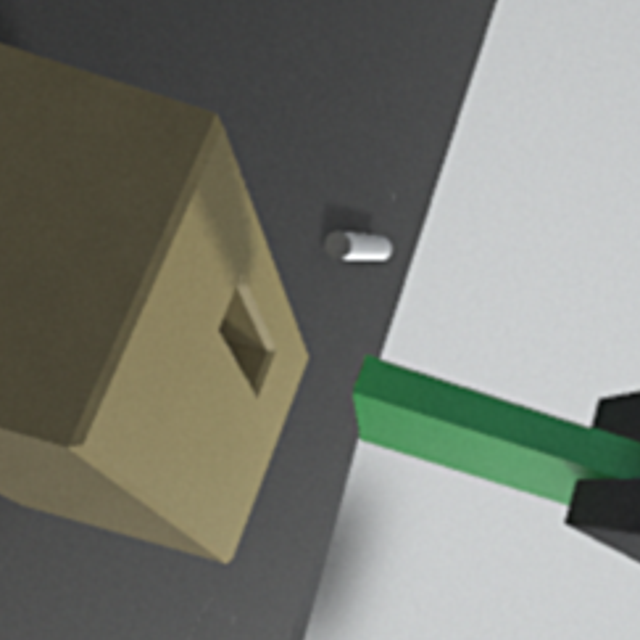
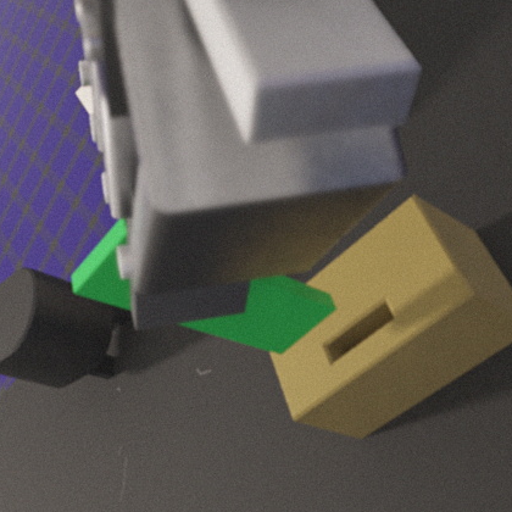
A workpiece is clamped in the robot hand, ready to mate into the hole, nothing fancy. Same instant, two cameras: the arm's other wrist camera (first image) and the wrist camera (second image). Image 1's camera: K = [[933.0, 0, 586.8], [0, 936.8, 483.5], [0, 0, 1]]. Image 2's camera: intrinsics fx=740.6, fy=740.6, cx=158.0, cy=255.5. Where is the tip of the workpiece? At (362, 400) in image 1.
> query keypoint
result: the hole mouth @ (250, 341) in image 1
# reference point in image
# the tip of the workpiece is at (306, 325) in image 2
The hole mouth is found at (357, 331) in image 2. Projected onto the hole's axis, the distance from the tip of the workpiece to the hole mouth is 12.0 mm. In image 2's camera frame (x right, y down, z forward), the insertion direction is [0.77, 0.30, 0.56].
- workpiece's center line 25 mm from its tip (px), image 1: (579, 469)
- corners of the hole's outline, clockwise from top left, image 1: (240, 281), (273, 353), (258, 391), (222, 327)
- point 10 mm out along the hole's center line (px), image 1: (344, 370)
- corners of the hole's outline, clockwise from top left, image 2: (324, 344), (384, 299), (393, 317), (331, 362)
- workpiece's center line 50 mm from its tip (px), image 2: (115, 261)
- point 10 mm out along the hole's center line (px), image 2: (328, 320)
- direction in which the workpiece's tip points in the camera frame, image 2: [0.79, 0.28, 0.54]
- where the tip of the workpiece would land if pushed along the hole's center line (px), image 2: (340, 338)
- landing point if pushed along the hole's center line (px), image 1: (254, 367)
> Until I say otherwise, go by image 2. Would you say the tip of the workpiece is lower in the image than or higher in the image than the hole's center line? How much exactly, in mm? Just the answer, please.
lower, 3 mm
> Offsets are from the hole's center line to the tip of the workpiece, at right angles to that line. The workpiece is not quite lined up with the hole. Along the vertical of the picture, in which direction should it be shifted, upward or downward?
Upward
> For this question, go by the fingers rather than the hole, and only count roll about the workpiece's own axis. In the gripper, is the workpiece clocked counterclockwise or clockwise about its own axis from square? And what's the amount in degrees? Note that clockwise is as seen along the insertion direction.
0.0°
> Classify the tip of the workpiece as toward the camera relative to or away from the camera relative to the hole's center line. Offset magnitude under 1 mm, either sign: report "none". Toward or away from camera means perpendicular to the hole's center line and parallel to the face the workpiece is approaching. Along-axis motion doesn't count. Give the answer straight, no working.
away
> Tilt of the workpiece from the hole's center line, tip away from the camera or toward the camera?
toward
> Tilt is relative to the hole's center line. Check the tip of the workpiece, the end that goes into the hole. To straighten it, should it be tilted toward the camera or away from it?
Away from it
